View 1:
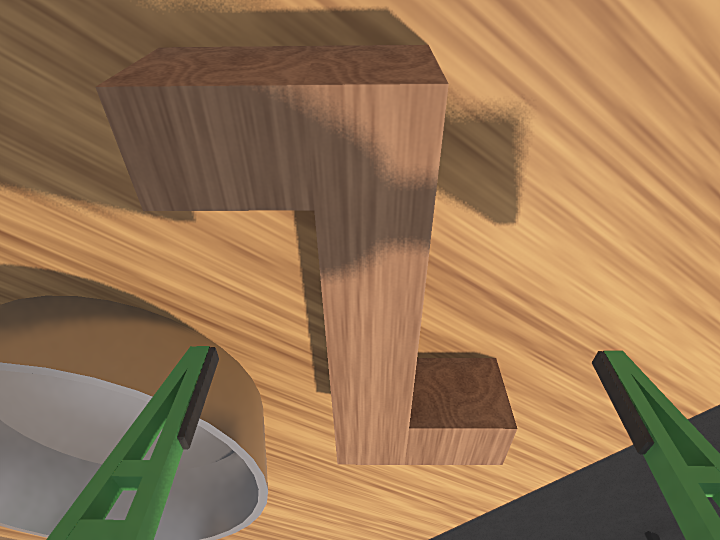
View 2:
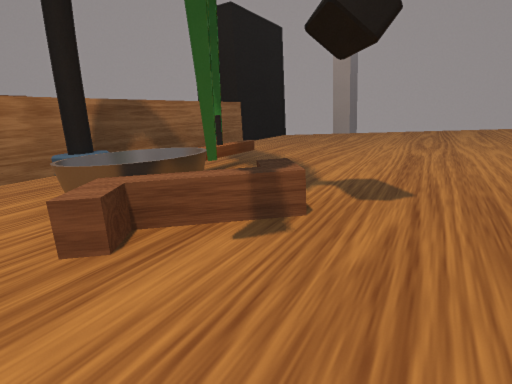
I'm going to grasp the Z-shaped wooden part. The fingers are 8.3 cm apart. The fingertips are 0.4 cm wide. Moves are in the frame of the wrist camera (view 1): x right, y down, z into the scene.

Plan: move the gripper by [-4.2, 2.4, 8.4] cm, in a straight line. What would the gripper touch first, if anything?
The pan

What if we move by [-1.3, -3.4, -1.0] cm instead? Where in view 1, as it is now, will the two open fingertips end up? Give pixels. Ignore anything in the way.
[134, 191] and [555, 195]

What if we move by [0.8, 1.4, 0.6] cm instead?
[261, 408] and [614, 412]

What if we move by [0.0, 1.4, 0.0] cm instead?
[217, 416] and [593, 420]
